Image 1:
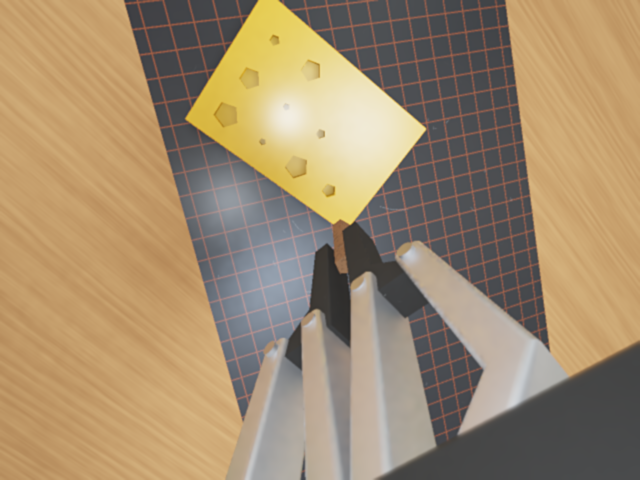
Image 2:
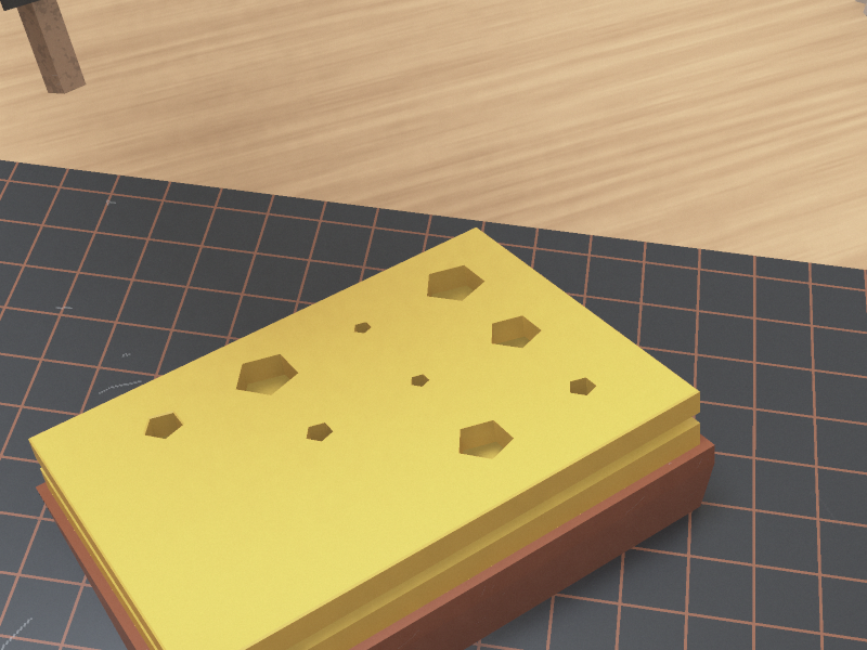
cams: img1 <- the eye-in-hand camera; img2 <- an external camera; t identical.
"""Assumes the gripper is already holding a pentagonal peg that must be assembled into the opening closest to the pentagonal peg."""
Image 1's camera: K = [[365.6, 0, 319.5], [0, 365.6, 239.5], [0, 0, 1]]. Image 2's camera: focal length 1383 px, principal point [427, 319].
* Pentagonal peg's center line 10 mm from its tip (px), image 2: [50, 35]
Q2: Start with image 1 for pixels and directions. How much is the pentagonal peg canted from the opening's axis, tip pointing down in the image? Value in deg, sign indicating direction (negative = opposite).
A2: -7
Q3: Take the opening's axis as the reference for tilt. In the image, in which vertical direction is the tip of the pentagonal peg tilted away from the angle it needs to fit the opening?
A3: Up
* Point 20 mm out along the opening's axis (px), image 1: [332, 197]
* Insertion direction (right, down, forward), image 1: [-0.08, -0.32, 0.94]
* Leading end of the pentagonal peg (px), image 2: [68, 86]
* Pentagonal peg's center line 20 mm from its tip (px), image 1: [343, 247]
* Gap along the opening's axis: 82.3 mm
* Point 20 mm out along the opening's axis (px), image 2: [140, 355]
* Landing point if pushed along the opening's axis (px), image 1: [323, 190]
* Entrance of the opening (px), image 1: [329, 190]
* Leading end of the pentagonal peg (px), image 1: [340, 226]
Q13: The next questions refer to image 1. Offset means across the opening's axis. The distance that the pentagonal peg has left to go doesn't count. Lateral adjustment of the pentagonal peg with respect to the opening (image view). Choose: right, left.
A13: Right
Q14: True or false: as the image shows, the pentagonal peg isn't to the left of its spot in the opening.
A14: False
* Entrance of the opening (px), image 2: [162, 424]
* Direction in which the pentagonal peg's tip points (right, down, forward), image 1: [0.00, -0.43, 0.90]
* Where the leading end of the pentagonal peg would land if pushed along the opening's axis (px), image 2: [171, 413]
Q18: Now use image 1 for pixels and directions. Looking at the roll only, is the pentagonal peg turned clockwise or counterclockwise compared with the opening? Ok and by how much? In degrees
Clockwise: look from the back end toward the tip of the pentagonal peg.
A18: 11 deg clockwise
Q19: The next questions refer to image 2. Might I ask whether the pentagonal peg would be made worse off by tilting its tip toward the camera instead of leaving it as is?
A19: Yes
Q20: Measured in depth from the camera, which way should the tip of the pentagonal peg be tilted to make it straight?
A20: Away from the camera
